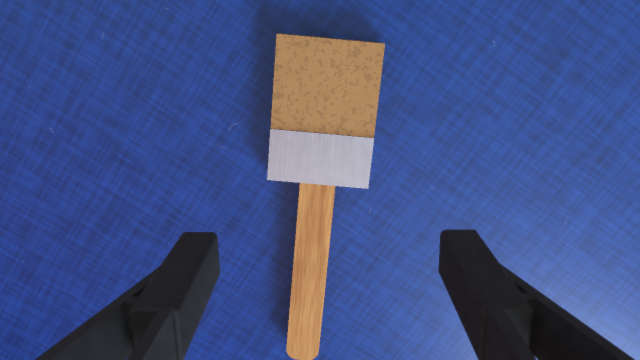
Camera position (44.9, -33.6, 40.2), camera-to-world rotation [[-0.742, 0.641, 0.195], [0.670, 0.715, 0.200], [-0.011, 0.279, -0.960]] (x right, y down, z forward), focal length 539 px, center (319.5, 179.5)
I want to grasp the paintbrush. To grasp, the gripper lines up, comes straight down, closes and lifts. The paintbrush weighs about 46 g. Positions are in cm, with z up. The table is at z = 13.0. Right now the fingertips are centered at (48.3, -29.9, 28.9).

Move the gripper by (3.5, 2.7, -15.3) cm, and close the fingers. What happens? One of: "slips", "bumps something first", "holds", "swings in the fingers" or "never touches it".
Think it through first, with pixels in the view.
Open fingertips: (264, 211) and (360, 210)
Their height above the table: 0.6 cm
Way in: clear.
The fingers overlap it by 0.6 cm from their tips.
Width at the pads: 1.8 cm
Once gripped, the pads press on it about 5° from head-on.
Weight: about 46 g
Center of mass: (318, 175), 1.9 cm horizontally from the middle of where it's gripped
The pads can hold that.
Answer: holds

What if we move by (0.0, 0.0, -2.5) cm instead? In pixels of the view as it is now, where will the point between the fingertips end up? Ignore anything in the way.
(328, 215)

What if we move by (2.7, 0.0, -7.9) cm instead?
(274, 212)

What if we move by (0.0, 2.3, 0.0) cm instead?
(393, 318)

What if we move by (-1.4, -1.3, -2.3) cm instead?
(336, 149)

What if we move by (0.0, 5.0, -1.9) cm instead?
(448, 348)

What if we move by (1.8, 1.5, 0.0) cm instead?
(312, 342)

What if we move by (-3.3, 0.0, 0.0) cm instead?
(442, 159)

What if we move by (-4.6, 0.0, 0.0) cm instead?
(491, 119)
